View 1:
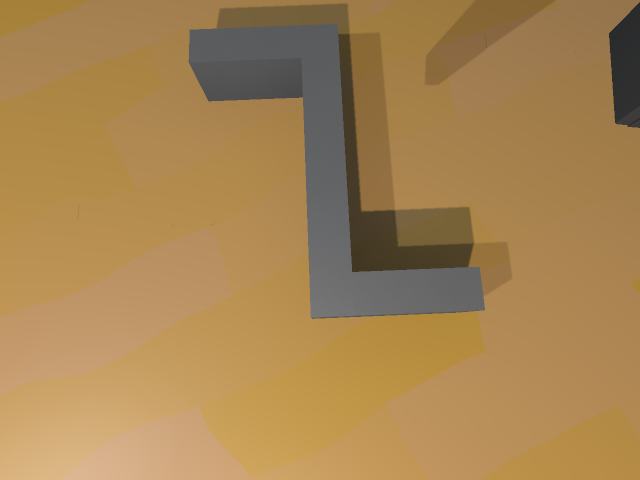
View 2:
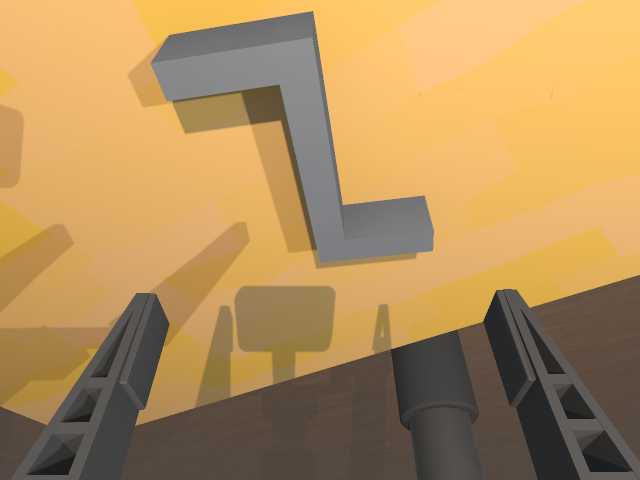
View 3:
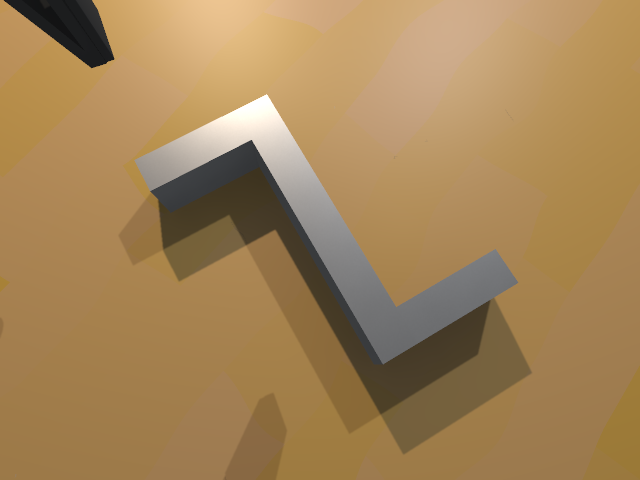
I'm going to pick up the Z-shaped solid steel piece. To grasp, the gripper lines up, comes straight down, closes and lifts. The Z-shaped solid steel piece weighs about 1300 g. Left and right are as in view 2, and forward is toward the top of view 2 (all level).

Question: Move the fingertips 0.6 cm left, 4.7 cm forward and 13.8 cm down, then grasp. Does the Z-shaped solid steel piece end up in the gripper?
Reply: No

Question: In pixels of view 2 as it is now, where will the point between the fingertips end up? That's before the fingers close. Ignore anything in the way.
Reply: (310, 1)
